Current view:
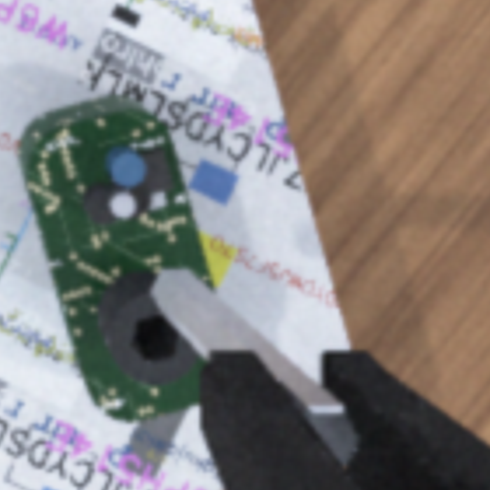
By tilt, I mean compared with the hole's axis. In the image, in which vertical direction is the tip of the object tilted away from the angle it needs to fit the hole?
Down

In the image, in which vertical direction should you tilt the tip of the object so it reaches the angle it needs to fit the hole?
Up

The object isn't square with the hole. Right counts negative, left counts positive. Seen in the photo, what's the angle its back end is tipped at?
-3°

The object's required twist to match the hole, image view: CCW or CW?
CCW

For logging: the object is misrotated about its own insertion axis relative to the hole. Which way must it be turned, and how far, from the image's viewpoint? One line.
counterclockwise 16 degrees

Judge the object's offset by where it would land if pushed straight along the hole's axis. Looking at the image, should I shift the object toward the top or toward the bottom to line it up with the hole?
Shift it toward the bottom of the image.
